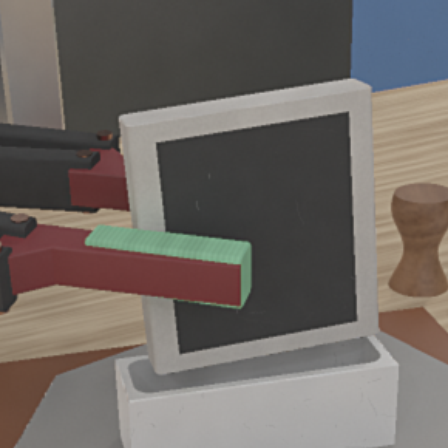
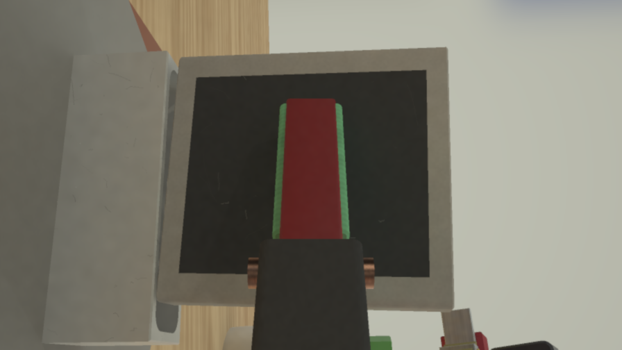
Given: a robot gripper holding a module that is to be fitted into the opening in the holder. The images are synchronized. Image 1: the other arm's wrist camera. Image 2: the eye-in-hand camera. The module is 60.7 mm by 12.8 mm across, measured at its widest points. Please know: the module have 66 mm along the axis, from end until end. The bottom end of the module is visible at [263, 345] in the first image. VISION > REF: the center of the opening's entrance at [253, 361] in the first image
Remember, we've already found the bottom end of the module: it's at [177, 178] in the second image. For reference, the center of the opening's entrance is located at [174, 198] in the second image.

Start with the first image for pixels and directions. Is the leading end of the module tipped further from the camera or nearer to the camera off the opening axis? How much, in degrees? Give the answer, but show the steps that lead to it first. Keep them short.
Leading end at [263, 345]
50 mm back along its center line: [249, 163]
If it were straight, that would be at [262, 165]
The difference has a component of 3.2 px further from the camera
At about 1.31 px/mm, that's 3.2 / 1.31 = 2.4 mm
Its rear end leans asin(2.4 / 50) = 3° that way, so its leading end points nearer to the camera
Final answer: Nearer, 3°

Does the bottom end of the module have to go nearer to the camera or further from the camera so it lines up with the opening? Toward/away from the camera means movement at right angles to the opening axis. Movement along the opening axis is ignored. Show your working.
The first image: leading end at [263, 345], opening at [253, 361]
The second image: leading end at [177, 178], opening at [174, 198]
Let g be the gap along the axis, d the offset away from the first image's camera, and s the offset to the right in the first image
s ≈ 2.6 mm
In the first image it looks 4.2 mm out along the axis: 0.87 g + 0.49 d = 4.2
In the second image it looks 0.8 mm out along the axis: 0.96 g - 0.25 d + 0.15 s = 0.8
Solving: g = 1.8 mm, d = 5.3 mm
Final answer: Nearer

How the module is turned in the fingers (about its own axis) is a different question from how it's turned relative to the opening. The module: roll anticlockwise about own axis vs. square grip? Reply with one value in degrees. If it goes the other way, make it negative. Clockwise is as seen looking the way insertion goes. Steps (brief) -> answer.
Across its leading end, its midline runs from [152, 366] to [371, 325]
Square in the fingers, that would run from [156, 339] to [379, 352]
So it's rolled about 32° anticlockwise
Final answer: 32

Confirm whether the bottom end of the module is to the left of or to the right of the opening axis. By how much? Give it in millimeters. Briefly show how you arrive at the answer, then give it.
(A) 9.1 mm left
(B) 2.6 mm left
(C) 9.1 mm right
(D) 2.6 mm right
Leading end at [263, 345], opening at [253, 361]
Gap along the axis ≈ 1.9 mm
Pushed straight in, it lands at [263, 351]
Its miss has a component of 9.8 px to the right
Scale that way ≈ 3.81 px/mm
Offset = 9.8 / 3.81 = 2.6 mm
Final answer: D

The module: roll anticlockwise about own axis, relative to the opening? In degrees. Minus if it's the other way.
1

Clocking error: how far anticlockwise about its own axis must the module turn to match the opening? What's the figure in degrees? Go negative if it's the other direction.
-1

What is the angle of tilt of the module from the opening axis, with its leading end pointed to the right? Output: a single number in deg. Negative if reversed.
4
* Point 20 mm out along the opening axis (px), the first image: [252, 292]
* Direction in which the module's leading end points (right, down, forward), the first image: [0.12, 0.92, 0.38]
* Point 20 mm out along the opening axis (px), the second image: [252, 195]
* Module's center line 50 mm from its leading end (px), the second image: [380, 176]
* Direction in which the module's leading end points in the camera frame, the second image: [-0.99, 0.01, 0.15]
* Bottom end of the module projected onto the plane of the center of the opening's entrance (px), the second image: [169, 178]

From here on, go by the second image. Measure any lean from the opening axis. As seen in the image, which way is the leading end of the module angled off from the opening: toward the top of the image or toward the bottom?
top

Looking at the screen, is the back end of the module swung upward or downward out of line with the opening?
downward
